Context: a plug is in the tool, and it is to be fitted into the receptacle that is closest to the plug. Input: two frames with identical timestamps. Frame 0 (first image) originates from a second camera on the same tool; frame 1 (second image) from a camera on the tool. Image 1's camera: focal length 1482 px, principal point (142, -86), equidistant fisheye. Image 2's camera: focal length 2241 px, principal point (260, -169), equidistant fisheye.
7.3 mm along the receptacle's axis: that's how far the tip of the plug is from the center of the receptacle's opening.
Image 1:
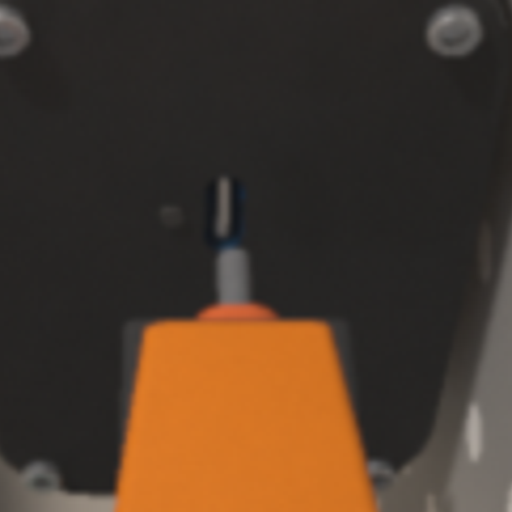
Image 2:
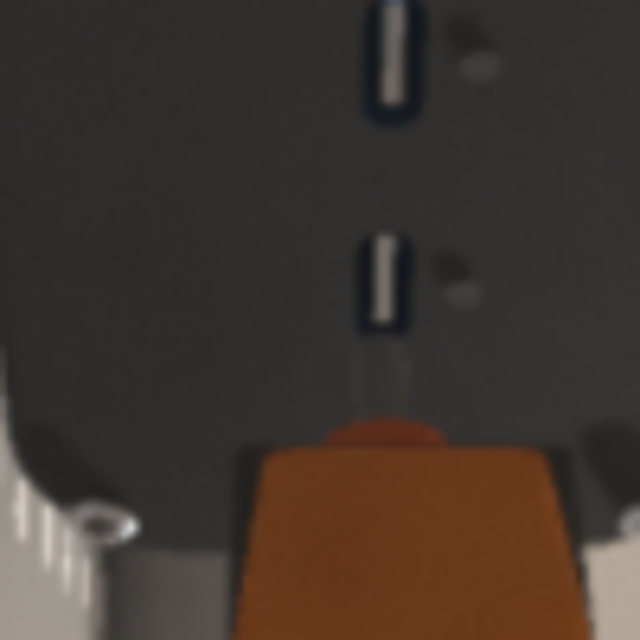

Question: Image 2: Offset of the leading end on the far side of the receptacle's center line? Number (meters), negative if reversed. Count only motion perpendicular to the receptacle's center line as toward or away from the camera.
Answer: -0.0004
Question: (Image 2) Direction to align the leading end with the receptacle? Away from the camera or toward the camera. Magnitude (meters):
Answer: Away, 0.0004 m
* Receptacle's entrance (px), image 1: (224, 214)
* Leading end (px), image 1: (232, 281)
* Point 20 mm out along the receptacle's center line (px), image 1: (231, 402)
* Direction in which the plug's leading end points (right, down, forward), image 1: [0.01, -0.55, 0.83]
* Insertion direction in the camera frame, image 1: [0.01, -0.56, 0.83]
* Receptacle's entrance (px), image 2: (384, 289)
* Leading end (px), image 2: (378, 382)
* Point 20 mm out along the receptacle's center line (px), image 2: (395, 573)
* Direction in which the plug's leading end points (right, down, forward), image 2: [0.01, -0.57, 0.82]
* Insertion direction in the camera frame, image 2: [0.01, -0.56, 0.83]
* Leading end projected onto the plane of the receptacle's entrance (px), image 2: (375, 285)
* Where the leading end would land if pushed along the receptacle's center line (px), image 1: (230, 217)
